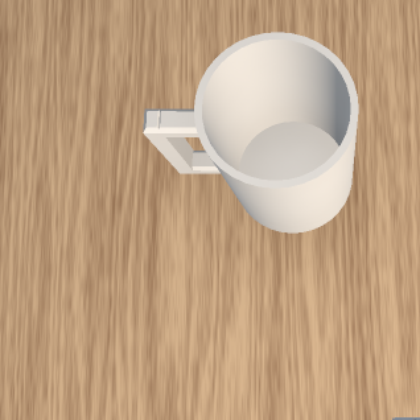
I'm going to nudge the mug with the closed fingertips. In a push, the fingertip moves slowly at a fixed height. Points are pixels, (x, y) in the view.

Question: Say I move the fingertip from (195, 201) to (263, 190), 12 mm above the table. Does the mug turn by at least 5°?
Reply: Yes
